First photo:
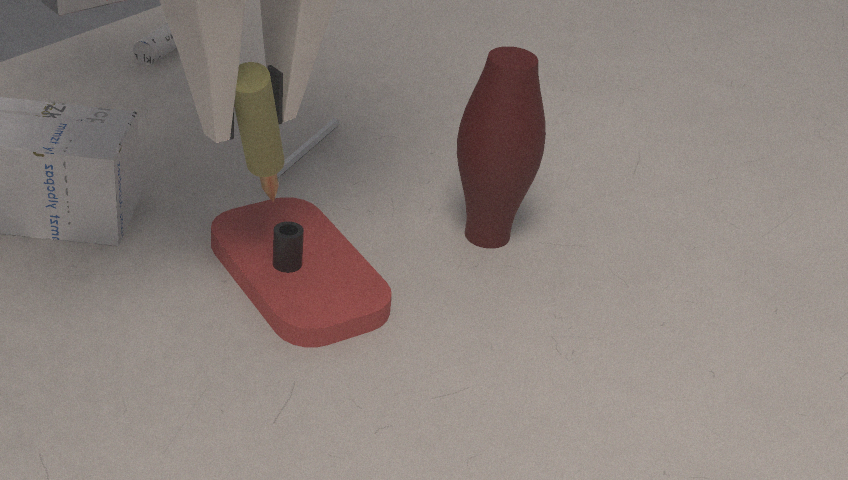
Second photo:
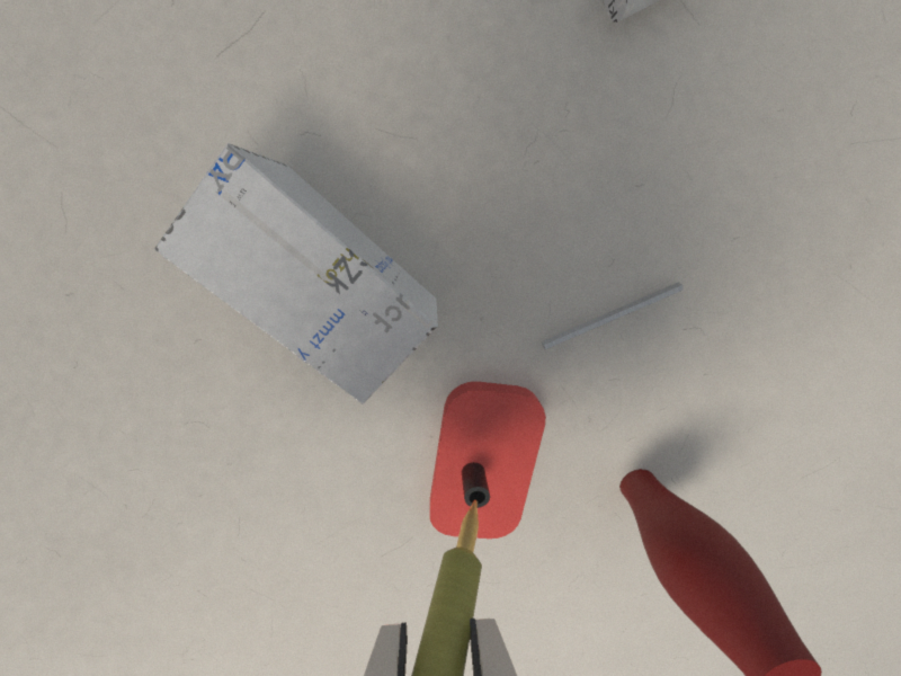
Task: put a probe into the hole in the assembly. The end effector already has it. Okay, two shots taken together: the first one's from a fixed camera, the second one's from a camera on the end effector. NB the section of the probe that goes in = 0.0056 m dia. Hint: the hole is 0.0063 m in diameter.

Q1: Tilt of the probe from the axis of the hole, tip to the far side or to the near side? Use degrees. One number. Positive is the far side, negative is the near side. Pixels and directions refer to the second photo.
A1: -9
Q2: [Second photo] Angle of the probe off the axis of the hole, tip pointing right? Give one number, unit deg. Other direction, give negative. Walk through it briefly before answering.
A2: Tip at (475, 501)
30 mm back along its center line: (454, 597)
If it were straight, that would be at (488, 587)
The difference has a component of 36.2 px left
At about 3.69 px/mm, that's 36.2 / 3.69 = 9.8 mm
Its tail end leans asin(9.8 / 30) = 19° that way, so its tip points right
=> 19
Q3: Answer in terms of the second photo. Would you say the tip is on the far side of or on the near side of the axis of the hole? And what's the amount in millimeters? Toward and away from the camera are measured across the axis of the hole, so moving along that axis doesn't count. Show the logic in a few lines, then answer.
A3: The second photo: tip at (475, 501), hole at (477, 497)
The first photo: tip at (273, 200), hole at (288, 229)
Let g be the gap along the axis, d the offset away from the second photo's camera, and s the offset to the right in the second photo
s ≈ -0.9 mm
In the second photo it looks 1.0 mm out along the axis: 0.69 g + 0.72 d = 1.0
In the first photo it looks 9.4 mm out along the axis: 0.82 g - 0.4 d + 0.4 s = 9.4
Solving: g = 8.6 mm, d = -6.8 mm
=> near side, 6.8 mm
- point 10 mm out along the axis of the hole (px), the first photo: (289, 204)
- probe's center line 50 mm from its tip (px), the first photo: (253, 100)
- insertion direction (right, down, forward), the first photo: [-0.09, 0.82, 0.57]
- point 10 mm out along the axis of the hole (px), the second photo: (480, 519)
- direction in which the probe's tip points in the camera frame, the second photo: [0.25, -0.48, 0.84]
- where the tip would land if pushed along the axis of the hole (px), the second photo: (472, 483)
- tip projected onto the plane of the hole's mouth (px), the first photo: (272, 222)
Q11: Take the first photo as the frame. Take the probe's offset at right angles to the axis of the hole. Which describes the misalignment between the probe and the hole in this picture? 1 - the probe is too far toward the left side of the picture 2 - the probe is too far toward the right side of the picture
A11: 1
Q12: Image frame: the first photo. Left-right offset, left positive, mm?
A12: 5.4 mm
